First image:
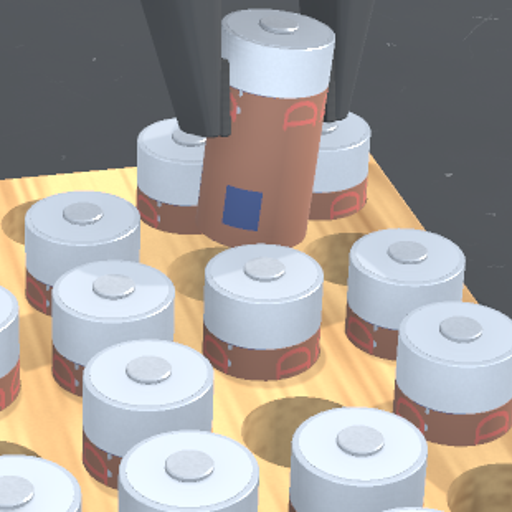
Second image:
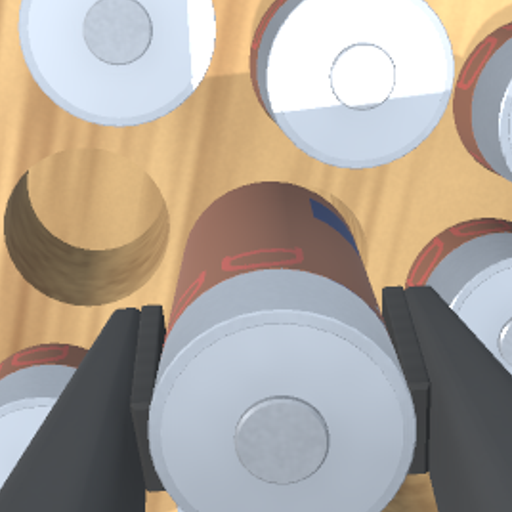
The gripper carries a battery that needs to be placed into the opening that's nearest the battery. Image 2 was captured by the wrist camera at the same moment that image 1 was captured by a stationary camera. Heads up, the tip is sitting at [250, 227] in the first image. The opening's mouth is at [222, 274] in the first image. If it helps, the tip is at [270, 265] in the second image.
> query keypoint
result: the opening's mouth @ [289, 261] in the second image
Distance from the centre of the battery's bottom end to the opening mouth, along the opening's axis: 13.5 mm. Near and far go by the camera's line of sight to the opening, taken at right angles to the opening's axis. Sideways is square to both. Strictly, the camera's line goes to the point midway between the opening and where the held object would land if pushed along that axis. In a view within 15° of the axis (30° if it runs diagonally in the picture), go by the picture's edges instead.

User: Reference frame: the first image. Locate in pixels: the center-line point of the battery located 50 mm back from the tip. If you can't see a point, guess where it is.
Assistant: [278, 27]
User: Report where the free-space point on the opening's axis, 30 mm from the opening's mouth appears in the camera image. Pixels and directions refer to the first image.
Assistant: [226, 161]
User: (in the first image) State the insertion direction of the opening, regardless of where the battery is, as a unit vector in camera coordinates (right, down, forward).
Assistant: [-0.06, 0.91, 0.41]
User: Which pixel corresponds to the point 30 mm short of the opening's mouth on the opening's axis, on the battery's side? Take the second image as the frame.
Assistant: [322, 332]
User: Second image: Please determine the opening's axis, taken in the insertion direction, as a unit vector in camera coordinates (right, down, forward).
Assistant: [-0.07, -0.24, 0.97]
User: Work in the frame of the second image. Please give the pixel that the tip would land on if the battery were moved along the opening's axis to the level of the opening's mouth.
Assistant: [259, 239]
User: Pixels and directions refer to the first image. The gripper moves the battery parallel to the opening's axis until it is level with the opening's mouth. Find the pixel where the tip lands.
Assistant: [248, 278]
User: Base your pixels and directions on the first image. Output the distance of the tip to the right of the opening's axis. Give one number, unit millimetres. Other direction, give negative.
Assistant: +6.2
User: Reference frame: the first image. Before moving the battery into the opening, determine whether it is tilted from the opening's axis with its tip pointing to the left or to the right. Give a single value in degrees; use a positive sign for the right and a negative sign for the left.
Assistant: -5
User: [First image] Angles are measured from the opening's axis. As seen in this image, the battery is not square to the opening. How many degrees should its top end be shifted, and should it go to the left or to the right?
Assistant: 5 degrees, to the left
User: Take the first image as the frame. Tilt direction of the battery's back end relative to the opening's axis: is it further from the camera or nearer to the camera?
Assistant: Further
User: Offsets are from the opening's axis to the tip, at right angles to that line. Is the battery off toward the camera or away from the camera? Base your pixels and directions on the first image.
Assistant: toward the camera
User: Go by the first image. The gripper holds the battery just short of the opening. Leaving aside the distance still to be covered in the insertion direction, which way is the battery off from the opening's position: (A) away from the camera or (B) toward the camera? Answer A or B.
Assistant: B
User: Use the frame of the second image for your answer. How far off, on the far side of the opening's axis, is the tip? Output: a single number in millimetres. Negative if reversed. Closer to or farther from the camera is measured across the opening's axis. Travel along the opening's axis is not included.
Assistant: -5.7
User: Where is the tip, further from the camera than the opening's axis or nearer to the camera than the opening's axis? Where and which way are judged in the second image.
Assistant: Nearer
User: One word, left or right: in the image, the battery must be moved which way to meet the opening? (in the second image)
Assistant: right
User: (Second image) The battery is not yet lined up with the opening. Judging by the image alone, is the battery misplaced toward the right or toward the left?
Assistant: Toward the left
